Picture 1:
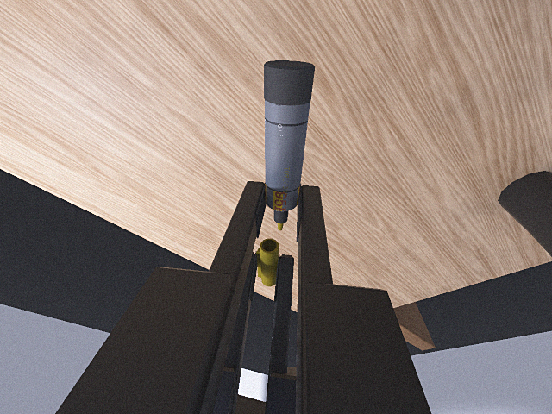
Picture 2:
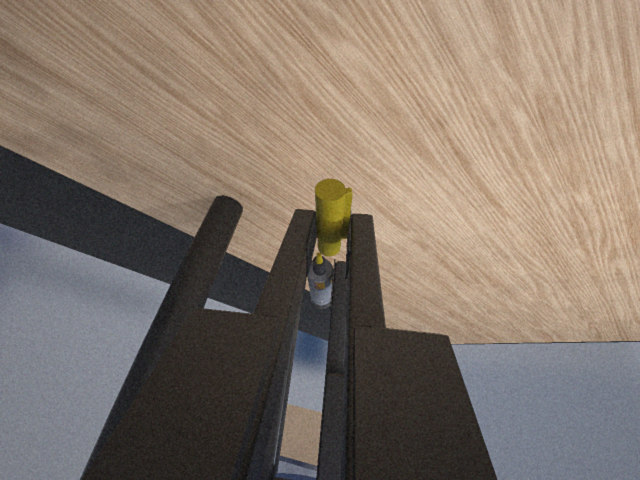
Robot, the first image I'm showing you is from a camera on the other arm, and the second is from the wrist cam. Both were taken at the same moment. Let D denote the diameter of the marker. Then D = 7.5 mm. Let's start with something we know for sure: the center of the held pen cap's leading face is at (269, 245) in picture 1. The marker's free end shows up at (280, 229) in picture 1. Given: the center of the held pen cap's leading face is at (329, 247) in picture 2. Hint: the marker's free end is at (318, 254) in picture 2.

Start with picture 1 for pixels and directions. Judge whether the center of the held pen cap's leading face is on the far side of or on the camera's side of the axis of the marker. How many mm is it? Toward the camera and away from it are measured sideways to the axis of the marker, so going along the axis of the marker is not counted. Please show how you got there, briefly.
Picture 1: leading end at (269, 245), marker at (280, 229)
Picture 2: leading end at (329, 247), marker at (318, 254)
Let g be the gap along the axis, d the offset away from picture 1's camera, and s the offset to the right in picture 1
s ≈ -5.4 mm
In picture 1 it looks 9.1 mm out along the axis: 0.7 g - 0.72 d - 0.02 s = 9.1
In picture 2 it looks 3.0 mm out along the axis: 0.46 g + 0.86 d + 0.22 s = 3.0
Solving: g = 11.5 mm, d = -1.3 mm
Final answer: 1.3 mm to the camera's side

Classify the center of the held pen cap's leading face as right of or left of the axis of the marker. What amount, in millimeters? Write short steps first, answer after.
Leading end at (269, 245), marker at (280, 229)
Gap along the axis ≈ 11.6 mm
Pushed straight on, it lands at (269, 230)
Its miss has a component of 10.4 px left
Scale that way ≈ 1.95 px/mm
Offset = 10.4 / 1.95 = 5.3 mm
Final answer: 5.3 mm left

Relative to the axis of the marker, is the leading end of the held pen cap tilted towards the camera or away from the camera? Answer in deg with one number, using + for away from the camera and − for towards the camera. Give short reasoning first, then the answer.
Leading end at (269, 245)
30 mm back along its center line: (269, 274)
If it were straight, that would be at (269, 276)
The difference has a component of 2.0 px away from the camera
At about 1.4 px/mm, that's 2.0 / 1.4 = 1.4 mm
Its tail end leans asin(1.4 / 30) = 3° that way, so its leading end points towards the camera
Final answer: -3
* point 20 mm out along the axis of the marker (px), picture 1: (278, 253)
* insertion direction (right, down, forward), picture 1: [0.03, -0.77, -0.63]
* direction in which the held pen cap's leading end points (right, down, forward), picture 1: [0.03, -0.74, -0.67]
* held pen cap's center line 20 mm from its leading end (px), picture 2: (329, 219)
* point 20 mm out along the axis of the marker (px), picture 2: (317, 233)
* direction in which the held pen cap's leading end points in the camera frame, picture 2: [0.01, 0.56, 0.83]
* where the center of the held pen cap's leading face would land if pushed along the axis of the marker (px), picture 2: (329, 258)
